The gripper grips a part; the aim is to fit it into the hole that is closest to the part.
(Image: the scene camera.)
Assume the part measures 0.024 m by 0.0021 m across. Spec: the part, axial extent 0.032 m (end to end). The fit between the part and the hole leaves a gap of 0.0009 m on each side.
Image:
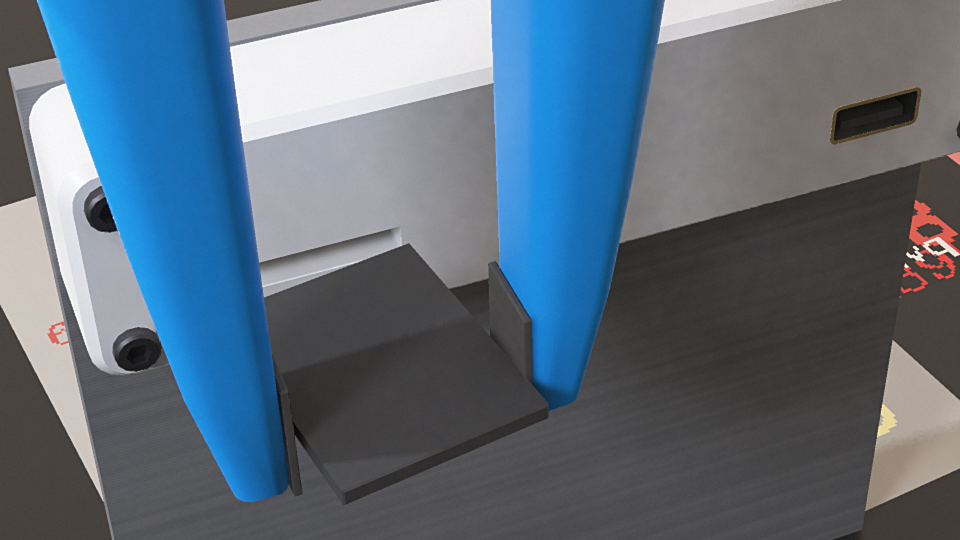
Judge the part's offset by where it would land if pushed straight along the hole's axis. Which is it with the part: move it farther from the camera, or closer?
Move it farther from the camera, 7 mm.

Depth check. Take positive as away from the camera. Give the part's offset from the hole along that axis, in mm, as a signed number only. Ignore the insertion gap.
-7

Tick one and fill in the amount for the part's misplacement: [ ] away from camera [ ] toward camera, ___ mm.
Toward camera, 7 mm

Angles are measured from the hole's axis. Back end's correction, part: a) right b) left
b
